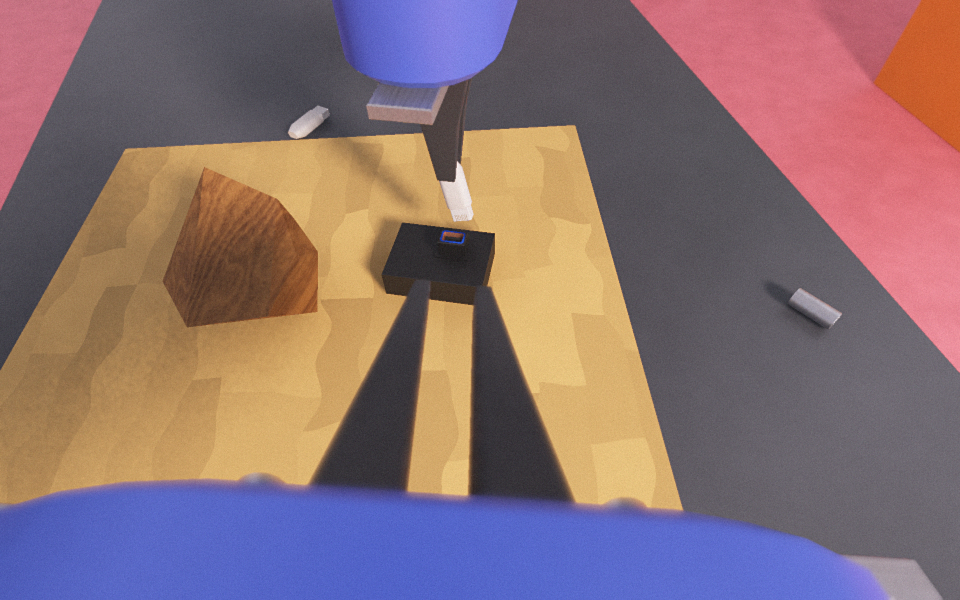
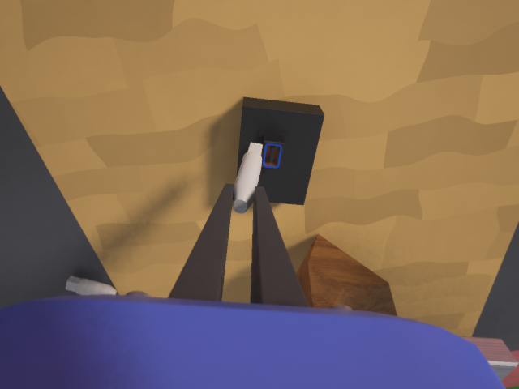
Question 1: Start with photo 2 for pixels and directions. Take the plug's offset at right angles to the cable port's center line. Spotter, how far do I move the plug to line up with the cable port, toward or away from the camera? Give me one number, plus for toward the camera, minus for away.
-6 mm

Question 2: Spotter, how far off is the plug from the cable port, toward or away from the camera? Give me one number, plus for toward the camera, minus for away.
+6 mm

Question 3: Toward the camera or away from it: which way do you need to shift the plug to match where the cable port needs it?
Away

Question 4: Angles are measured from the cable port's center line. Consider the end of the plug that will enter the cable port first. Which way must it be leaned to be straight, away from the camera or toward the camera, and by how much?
Away from the camera, 13°

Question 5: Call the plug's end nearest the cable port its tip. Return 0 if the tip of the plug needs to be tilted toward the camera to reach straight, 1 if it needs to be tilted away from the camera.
1

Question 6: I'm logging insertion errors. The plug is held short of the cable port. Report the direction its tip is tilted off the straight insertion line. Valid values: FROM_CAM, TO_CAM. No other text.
TO_CAM

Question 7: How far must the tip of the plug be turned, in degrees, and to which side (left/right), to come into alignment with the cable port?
11 degrees, left

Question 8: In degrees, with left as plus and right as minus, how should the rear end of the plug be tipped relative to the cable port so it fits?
-11°

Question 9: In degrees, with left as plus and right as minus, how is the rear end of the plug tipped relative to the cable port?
+11°

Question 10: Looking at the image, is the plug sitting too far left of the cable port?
Yes
